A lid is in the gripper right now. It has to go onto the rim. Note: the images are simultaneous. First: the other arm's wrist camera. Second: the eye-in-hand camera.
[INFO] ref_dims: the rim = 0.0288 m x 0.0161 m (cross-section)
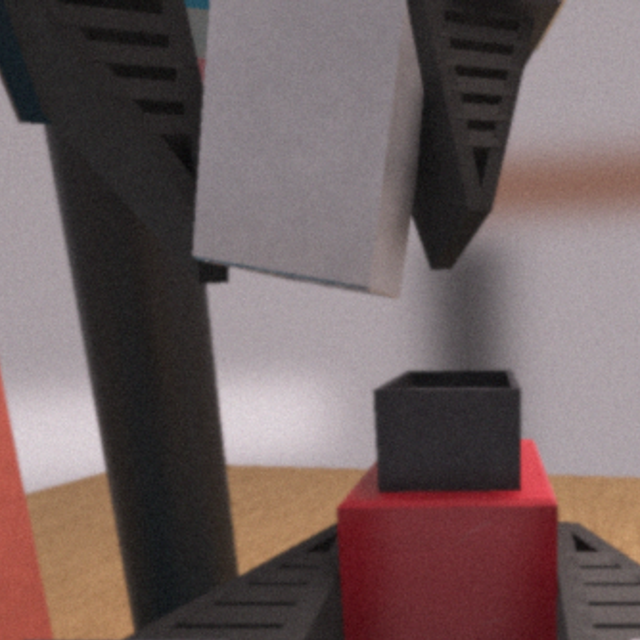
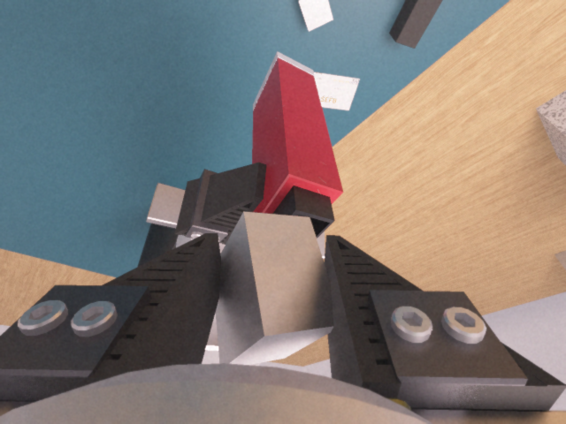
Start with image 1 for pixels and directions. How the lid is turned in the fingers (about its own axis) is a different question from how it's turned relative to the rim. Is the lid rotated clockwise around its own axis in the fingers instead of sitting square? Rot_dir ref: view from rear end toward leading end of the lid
yes
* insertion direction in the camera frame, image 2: [-0.07, -0.78, 0.63]
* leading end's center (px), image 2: (257, 244)
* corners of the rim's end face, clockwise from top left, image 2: (296, 209), (335, 220), (296, 258), (262, 251)
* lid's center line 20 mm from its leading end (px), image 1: (332, 130)
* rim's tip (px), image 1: (454, 378)
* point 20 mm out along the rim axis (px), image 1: (451, 217)
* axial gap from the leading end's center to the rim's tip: 12.7 mm
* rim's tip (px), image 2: (296, 236)
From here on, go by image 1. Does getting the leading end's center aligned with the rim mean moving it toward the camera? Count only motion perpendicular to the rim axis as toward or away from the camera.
yes
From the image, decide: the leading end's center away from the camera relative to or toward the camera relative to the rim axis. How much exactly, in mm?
11.3 mm away
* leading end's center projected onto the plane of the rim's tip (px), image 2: (257, 212)
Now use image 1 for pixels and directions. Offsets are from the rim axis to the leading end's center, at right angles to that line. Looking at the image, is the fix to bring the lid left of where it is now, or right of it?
The fix is to bring it right.
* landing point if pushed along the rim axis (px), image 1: (322, 374)
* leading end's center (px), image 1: (316, 283)
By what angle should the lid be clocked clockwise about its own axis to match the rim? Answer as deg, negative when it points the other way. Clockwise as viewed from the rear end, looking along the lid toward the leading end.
+2
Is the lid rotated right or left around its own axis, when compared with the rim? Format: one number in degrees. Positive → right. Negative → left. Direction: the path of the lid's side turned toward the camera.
+2
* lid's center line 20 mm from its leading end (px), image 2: (269, 308)
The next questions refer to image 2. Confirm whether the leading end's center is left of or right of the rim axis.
left
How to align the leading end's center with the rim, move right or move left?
right
